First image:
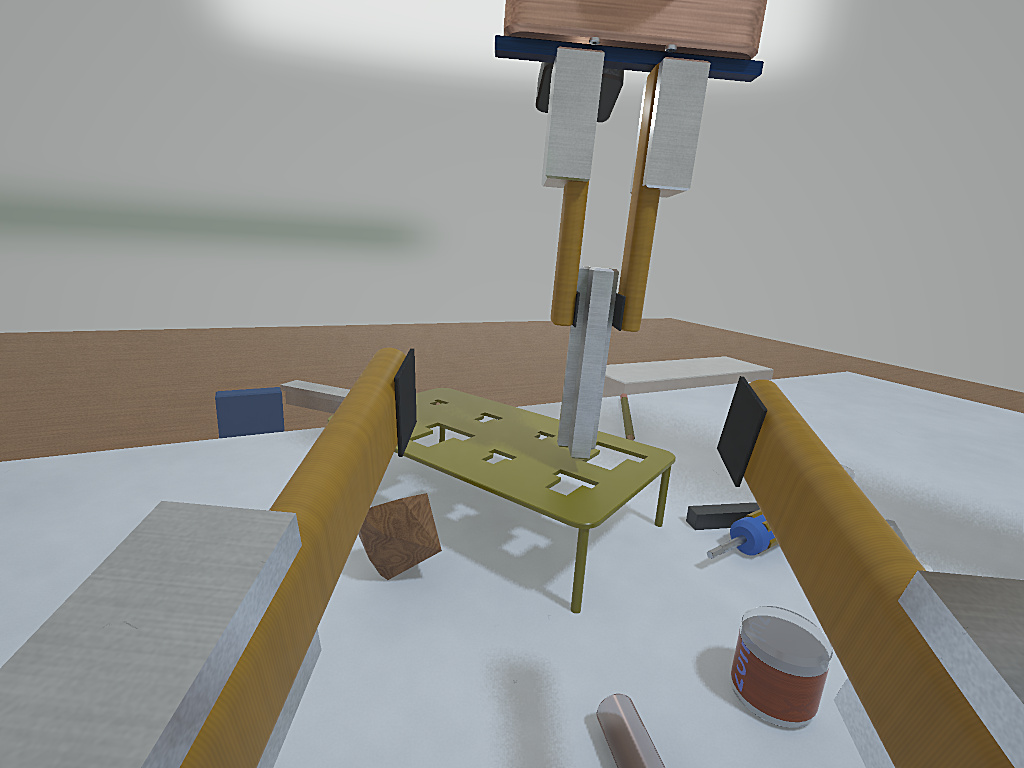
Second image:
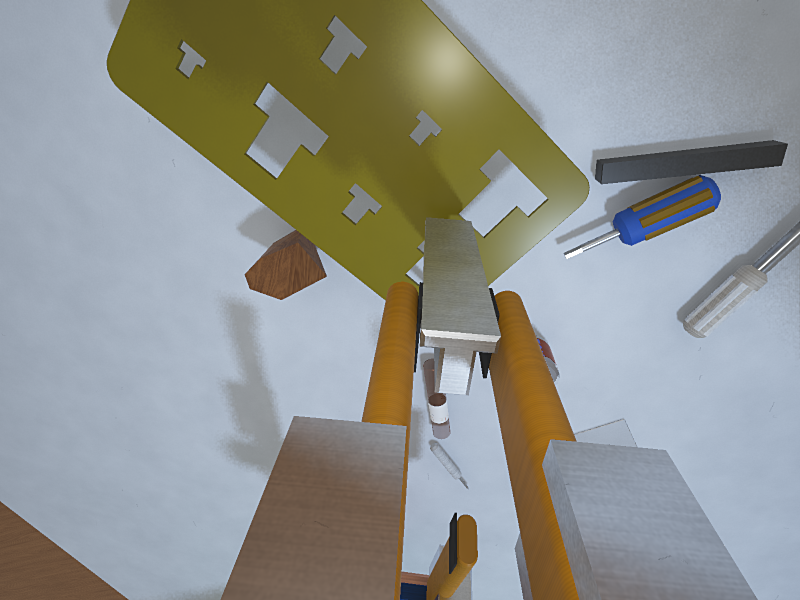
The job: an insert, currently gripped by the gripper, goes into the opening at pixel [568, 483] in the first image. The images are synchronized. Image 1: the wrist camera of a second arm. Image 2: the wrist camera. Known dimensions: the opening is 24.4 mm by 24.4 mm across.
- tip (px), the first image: [577, 452]
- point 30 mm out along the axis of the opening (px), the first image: [572, 429]
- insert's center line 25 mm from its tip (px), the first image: [582, 409]
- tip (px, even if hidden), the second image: [446, 239]
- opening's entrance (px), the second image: [429, 267]
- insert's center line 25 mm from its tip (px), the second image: [447, 259]
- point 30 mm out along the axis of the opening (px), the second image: [426, 294]
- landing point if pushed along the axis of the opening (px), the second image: [446, 232]
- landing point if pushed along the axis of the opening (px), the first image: [576, 467]
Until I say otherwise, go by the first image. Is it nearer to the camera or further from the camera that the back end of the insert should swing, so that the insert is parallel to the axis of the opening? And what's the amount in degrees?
1.3 degrees nearer
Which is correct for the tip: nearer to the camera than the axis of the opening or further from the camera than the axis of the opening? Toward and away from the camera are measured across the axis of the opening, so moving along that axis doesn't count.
further
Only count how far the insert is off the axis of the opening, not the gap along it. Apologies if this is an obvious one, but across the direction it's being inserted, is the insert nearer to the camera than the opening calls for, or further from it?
further
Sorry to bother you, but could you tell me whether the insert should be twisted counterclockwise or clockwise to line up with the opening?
Clockwise
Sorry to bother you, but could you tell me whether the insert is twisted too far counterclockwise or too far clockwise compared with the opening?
Counterclockwise
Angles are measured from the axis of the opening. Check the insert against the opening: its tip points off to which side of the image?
Left
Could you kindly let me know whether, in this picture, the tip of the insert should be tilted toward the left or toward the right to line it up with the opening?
The tip should be tilted toward the right.
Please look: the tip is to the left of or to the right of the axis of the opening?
right
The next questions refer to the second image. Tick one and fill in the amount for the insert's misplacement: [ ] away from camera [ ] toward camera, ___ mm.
Toward camera, 20 mm
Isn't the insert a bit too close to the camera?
Yes
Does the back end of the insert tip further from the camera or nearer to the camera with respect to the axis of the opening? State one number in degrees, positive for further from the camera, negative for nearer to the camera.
-1.0
